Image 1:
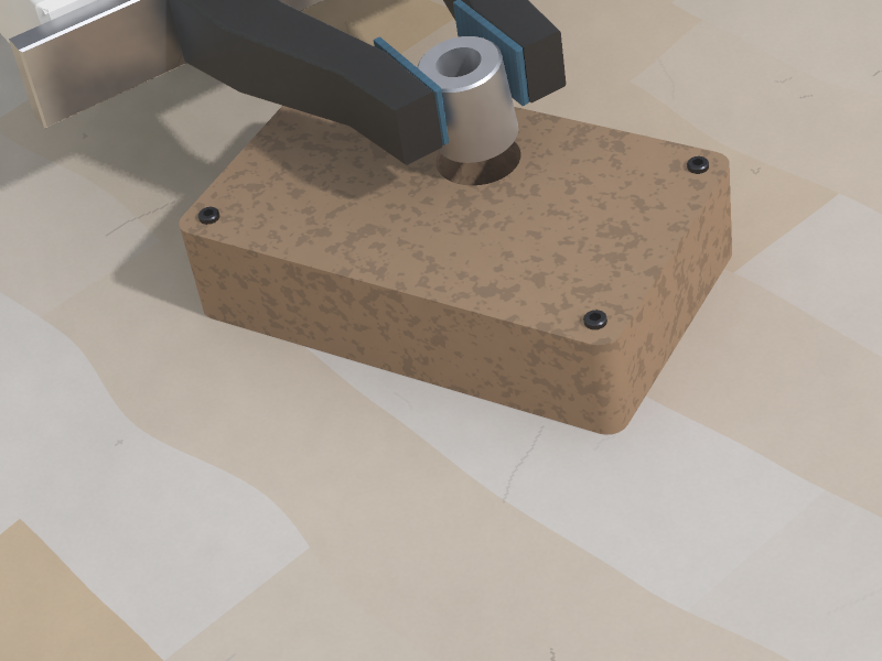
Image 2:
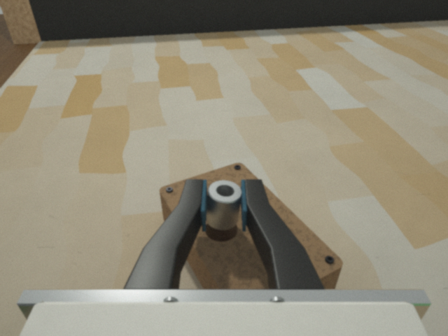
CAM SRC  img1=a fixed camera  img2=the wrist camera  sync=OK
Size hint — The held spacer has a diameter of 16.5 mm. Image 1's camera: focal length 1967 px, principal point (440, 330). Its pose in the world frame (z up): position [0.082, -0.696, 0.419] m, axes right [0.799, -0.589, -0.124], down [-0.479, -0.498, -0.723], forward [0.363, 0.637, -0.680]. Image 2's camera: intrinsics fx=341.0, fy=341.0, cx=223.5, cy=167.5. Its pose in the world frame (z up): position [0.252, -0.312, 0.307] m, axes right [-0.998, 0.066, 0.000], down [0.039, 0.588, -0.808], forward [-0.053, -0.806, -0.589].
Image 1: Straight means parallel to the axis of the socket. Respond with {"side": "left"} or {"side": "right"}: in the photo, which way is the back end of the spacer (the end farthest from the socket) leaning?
{"side": "left"}

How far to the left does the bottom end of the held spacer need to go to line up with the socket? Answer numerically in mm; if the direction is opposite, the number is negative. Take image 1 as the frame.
+0.4

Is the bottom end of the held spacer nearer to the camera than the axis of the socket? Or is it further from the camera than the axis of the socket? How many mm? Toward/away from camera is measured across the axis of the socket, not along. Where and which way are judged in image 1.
nearer, 1.2 mm

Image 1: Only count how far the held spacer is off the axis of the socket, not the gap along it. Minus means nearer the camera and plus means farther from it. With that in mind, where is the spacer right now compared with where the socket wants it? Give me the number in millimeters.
-1.2 mm

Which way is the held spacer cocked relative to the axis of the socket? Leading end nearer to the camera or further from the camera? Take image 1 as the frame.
further
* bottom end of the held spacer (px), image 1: (477, 134)
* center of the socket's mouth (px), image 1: (478, 158)
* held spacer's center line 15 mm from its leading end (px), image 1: (461, 75)
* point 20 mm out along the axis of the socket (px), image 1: (466, 76)
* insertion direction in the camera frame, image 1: [0.12, 0.72, 0.68]
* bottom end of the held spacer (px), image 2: (221, 217)
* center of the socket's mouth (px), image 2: (221, 229)
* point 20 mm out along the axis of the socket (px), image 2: (221, 199)
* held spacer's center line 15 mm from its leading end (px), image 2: (224, 195)
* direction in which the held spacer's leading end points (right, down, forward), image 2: [-0.09, 0.80, 0.59]
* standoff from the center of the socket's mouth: 6.8 mm
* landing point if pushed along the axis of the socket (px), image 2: (221, 227)
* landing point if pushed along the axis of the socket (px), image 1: (480, 161)

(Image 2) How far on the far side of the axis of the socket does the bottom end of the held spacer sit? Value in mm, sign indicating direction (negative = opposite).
+1.2

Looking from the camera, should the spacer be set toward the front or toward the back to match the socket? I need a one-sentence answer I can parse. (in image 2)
It should be set toward the front.
